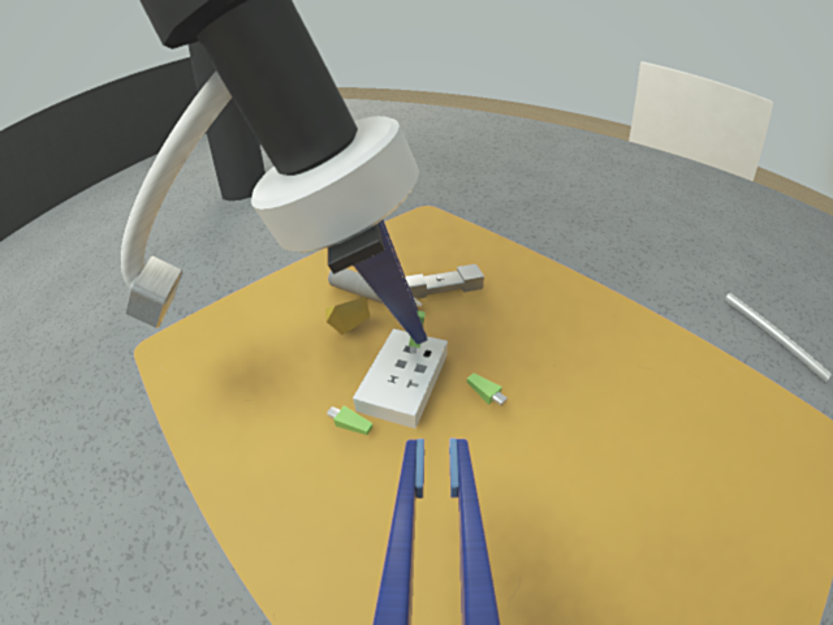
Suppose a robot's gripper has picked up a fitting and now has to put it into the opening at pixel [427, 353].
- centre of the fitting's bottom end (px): (413, 350)
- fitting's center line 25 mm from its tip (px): (420, 318)
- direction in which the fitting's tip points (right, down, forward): [-0.18, 0.83, 0.52]
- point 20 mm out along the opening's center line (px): (427, 330)
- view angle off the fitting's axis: 53 degrees
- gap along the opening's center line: 1.2 mm
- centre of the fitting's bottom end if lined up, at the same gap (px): (427, 352)
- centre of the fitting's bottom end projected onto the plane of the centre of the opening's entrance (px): (413, 351)
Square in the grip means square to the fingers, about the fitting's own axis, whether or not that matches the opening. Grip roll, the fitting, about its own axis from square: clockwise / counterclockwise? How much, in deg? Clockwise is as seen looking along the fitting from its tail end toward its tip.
Hard to tell from this view: probably between 41 degrees clockwise and 3 degrees counterclockwise. I'd look again from closer, or from another side.
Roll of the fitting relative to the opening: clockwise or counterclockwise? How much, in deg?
Can't tell exactly from this view: somewhere between 9 degrees counterclockwise and 52 degrees counterclockwise. I'd look again from closer, or from another side.
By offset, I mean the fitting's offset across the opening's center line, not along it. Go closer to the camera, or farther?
Closer.
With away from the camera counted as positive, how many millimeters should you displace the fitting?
-2.2 mm
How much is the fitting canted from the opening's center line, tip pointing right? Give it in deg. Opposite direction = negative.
-12
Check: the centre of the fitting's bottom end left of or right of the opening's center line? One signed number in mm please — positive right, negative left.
-9.2
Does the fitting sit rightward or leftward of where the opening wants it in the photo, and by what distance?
Leftward, 9.2 mm
